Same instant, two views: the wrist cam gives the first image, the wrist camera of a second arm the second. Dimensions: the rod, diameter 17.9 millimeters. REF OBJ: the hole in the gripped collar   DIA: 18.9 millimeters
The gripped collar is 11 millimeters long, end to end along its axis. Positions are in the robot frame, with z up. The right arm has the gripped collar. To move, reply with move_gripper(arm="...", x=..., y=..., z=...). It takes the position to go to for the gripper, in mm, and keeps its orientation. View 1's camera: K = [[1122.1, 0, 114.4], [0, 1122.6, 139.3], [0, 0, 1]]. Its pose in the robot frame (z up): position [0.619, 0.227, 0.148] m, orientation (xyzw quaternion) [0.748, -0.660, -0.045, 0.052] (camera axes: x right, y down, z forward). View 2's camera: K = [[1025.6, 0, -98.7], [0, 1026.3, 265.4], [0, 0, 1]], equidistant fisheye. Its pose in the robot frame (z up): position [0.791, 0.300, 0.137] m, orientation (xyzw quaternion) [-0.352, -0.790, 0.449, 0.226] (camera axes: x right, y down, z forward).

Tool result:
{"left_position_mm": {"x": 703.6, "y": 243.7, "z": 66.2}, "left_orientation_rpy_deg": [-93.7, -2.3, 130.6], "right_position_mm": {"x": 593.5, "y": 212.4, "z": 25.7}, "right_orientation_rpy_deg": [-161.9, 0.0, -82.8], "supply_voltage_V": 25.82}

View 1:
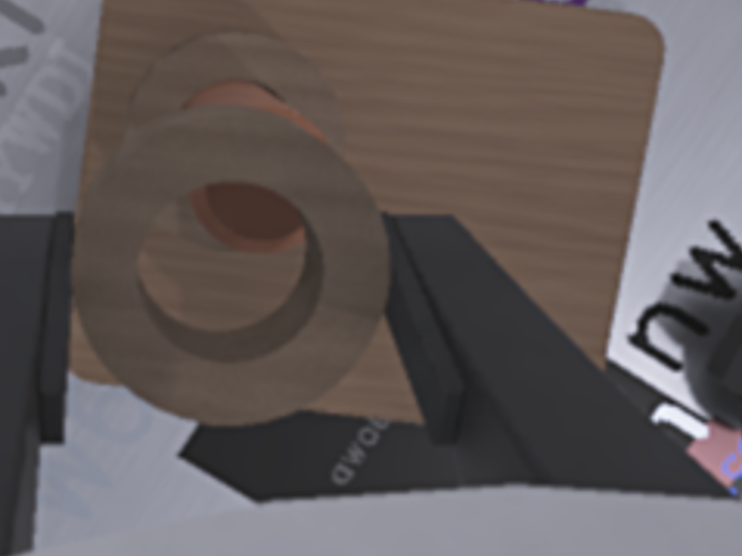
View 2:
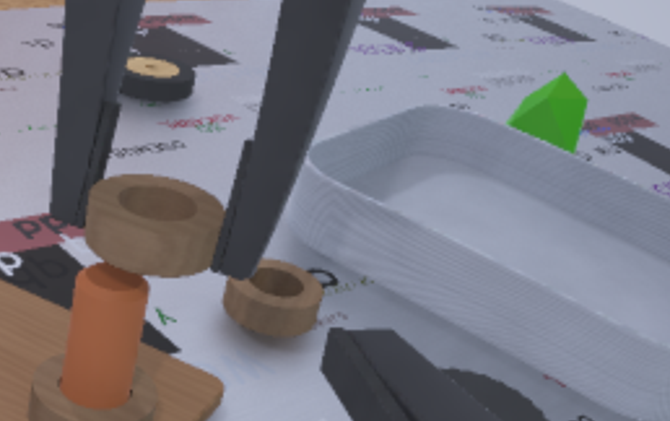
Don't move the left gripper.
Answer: move_gripper(arm="left", x=703.6, y=243.7, z=66.2)
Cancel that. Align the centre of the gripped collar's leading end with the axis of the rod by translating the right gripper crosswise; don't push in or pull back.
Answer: move_gripper(arm="right", x=600.1, y=207.3, z=25.7)
